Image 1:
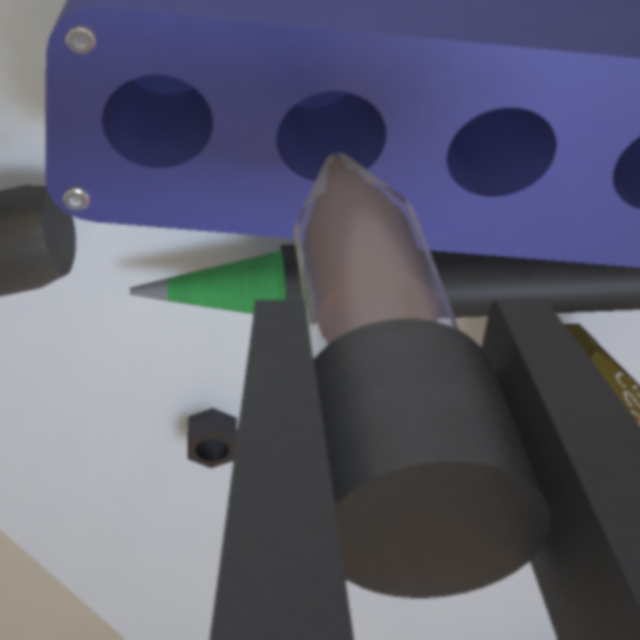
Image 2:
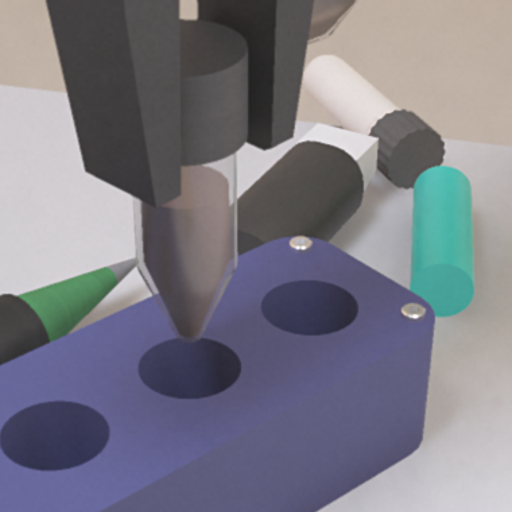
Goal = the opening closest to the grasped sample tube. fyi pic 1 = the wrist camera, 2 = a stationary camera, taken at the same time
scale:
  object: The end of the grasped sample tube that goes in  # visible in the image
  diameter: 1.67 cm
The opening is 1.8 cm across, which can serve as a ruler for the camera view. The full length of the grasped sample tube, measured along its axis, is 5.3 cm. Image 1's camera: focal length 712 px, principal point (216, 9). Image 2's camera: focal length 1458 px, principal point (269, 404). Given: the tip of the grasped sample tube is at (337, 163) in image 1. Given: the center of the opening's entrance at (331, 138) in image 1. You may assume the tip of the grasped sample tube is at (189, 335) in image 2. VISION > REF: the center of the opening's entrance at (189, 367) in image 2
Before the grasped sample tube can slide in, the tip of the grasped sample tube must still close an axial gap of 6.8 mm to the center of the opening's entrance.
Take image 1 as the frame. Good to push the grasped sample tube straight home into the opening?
Yes. It's lined up and straight, so push it straight in.
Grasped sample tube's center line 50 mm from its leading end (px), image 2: (180, 64)
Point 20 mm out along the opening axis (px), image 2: (187, 270)
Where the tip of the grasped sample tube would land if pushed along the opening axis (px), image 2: (189, 367)
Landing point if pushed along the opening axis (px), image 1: (331, 138)

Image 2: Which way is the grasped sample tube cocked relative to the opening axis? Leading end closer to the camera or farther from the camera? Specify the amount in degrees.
0°
